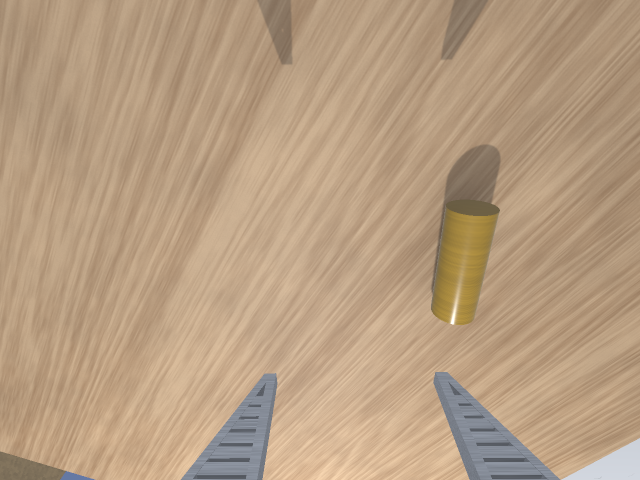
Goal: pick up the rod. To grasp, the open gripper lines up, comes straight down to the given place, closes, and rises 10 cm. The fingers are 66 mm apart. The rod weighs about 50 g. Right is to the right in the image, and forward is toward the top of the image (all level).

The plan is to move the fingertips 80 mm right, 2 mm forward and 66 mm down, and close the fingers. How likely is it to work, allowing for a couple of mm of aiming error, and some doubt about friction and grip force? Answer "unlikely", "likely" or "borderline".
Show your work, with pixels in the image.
Open fingertips: [420, 284] and [528, 283]
Their height above the table: 35 mm
Way in: clear.
Between the pads: nothing. They close 5 mm short of it.
Answer: unlikely
